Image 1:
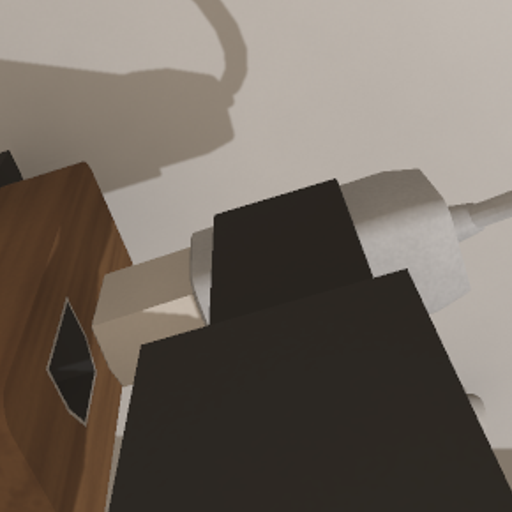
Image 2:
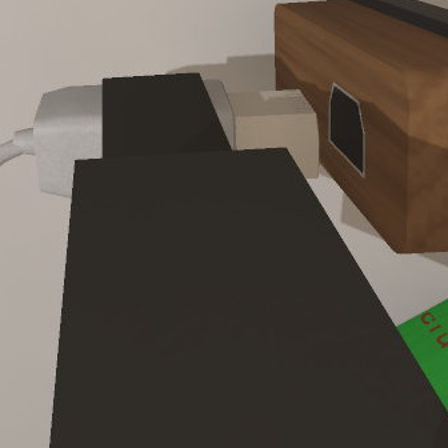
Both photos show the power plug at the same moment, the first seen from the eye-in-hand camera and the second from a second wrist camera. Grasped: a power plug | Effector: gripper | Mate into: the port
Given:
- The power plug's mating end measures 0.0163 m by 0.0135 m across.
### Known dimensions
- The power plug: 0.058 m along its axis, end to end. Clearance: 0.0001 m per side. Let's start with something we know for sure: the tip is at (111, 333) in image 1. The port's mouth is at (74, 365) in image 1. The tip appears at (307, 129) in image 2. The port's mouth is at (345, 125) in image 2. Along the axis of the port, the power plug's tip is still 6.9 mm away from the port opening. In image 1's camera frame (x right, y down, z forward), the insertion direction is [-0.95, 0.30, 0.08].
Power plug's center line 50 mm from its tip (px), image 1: (395, 242)
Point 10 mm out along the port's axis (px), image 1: (131, 348)
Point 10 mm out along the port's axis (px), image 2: (297, 128)
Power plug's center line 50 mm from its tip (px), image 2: (78, 139)
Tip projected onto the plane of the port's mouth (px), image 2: (339, 127)
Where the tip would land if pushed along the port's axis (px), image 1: (73, 344)

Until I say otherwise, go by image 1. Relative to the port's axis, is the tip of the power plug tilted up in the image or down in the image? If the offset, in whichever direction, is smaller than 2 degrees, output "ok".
ok

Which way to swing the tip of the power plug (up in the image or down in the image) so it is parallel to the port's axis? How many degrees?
Up, 1 degree

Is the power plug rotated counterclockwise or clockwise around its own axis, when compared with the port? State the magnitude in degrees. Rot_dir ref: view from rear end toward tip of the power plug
Clockwise, 6 degrees

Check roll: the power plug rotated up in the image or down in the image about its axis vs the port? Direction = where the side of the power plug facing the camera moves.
Up

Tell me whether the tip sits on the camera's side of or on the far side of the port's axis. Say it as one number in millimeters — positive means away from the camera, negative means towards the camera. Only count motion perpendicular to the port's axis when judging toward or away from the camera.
1

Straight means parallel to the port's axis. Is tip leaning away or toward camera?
toward

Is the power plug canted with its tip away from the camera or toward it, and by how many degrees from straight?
Tip toward the camera, 2°

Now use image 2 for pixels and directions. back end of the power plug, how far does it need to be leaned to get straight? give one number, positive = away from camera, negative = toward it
-2°

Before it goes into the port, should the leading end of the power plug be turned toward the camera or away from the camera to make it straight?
away
